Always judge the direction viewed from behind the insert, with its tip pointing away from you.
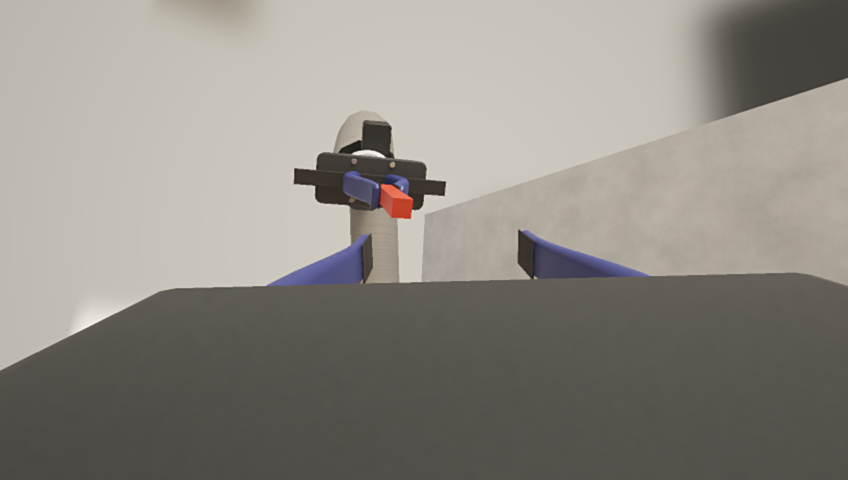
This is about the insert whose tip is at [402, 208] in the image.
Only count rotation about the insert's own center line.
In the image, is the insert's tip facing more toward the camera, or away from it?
toward
